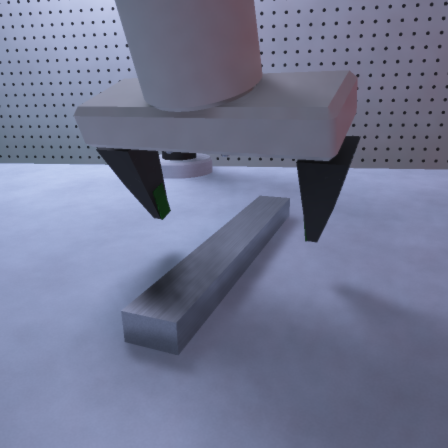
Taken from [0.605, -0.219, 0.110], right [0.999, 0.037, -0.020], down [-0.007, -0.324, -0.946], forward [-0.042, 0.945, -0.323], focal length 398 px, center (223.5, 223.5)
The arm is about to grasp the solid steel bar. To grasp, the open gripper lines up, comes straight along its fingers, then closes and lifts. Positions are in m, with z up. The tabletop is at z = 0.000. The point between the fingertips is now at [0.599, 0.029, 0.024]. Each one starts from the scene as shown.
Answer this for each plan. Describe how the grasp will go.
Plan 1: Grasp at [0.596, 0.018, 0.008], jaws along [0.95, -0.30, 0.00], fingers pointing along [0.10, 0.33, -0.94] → It's held firmly, and lifts cleanly.
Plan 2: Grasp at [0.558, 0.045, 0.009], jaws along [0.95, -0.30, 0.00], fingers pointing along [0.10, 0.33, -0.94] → A finger hits the solid steel bar on the way in.
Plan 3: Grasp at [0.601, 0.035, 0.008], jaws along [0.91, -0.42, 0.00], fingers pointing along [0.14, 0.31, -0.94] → It's held firmly, and lifts cleanly.
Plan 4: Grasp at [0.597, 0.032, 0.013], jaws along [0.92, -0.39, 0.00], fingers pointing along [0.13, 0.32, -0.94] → It's held firmly, and lifts cleanly.
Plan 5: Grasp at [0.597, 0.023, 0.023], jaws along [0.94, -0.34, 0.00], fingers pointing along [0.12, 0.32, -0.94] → The fingers miss it, and close on air.
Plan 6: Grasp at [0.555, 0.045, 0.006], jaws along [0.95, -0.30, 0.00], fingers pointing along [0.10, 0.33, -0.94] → A finger hits the solid steel bar on the way in.
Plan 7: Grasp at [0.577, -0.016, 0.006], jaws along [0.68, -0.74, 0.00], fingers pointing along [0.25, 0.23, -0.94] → It swings in the fingers, since they grip too far from its center of mass.
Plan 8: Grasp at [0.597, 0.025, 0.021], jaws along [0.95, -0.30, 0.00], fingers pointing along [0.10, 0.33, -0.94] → The fingers miss it, and close on air.
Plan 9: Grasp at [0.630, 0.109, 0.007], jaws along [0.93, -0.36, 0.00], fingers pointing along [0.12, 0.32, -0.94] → It swings in the fingers, since they grip too far from its center of mass.
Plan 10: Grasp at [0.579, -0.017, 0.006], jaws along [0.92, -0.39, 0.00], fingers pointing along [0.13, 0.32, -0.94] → It swings in the fingers, since they grip too far from its center of mass.
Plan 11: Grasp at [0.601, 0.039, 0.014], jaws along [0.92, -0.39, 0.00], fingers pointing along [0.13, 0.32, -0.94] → It's held firmly, and lifts cleanly.
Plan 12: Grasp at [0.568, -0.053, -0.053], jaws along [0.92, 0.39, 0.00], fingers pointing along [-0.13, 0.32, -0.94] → A finger hits the table on the way in.
